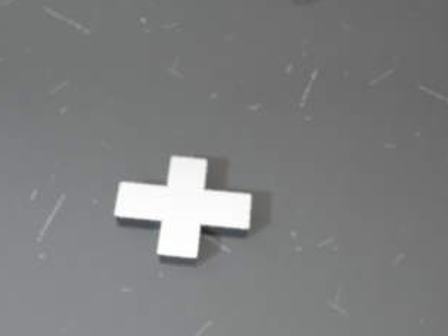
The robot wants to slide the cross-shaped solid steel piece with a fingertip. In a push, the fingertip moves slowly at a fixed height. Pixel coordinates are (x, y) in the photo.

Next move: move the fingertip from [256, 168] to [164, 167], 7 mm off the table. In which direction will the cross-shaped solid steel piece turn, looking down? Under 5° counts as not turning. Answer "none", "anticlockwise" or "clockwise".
anticlockwise
